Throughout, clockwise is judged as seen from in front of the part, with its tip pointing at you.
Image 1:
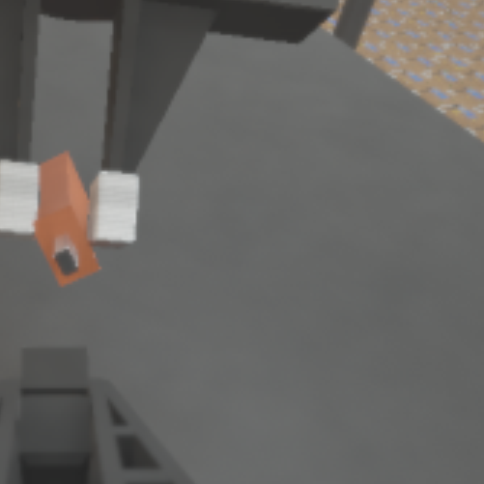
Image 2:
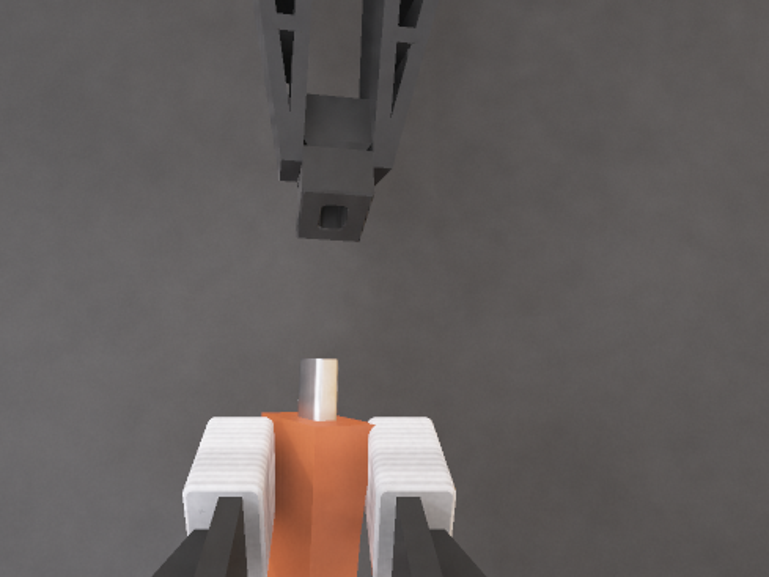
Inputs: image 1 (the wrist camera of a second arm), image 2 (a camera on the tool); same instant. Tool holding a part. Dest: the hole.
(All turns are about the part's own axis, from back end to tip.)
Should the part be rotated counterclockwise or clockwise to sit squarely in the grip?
clockwise
